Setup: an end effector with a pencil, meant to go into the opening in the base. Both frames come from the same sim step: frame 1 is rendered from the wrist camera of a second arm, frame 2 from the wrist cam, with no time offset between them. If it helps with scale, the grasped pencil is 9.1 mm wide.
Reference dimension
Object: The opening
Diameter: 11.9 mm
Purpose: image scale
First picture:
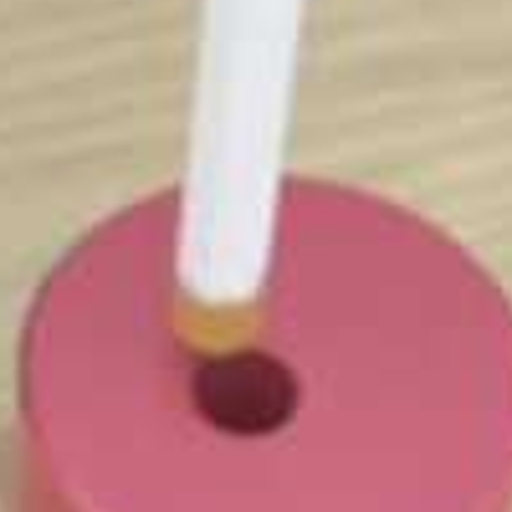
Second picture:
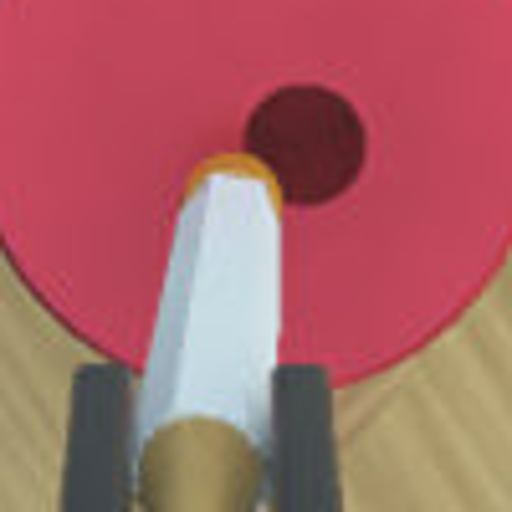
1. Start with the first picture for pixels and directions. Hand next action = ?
Shift the pencil 4.0 mm right and 7.3 mm to the near side. Then push it straight in.
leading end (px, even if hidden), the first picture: (214, 324)
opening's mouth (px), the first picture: (245, 391)
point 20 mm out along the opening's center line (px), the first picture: (259, 271)
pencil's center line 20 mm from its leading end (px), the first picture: (229, 202)
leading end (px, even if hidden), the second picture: (232, 198)
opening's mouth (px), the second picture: (304, 145)
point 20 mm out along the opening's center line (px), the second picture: (306, 191)
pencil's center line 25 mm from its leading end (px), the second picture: (225, 261)
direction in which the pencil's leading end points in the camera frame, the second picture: [0.04, -0.02, 1.00]
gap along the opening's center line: 1.6 mm
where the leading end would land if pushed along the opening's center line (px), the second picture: (233, 194)
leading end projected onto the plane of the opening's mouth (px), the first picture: (213, 333)
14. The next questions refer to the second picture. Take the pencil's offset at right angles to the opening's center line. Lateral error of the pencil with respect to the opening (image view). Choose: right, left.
Left
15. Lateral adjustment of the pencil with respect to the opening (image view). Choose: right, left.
Right
